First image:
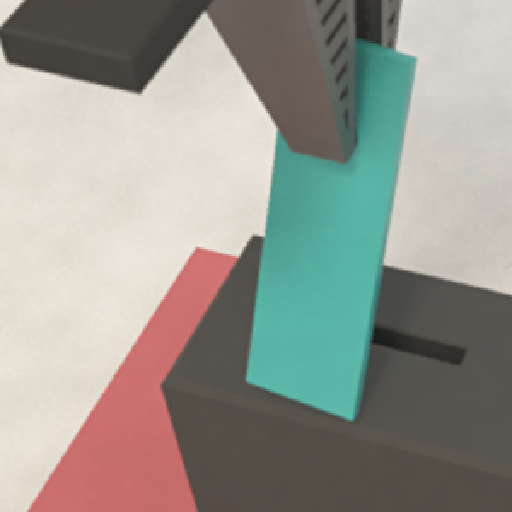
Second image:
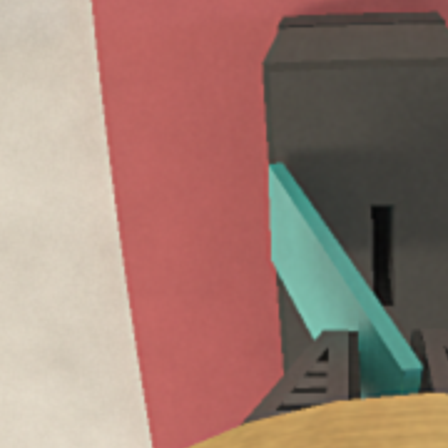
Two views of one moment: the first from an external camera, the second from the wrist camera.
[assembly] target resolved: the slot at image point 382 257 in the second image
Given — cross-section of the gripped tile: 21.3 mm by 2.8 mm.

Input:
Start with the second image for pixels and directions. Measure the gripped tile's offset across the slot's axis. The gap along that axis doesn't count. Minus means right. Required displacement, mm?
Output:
-22 mm
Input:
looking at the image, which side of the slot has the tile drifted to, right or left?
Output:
left
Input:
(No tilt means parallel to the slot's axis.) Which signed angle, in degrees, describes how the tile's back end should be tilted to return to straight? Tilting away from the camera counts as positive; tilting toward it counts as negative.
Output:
-6°
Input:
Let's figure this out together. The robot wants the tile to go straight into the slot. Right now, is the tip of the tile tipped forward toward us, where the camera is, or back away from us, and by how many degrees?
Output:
Forward toward us, 6 degrees.
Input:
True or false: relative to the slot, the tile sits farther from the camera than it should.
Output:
False
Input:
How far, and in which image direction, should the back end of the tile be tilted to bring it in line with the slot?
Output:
18° to the left
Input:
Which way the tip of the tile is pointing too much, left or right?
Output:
It points too much to the left.
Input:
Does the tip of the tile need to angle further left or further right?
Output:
Further right
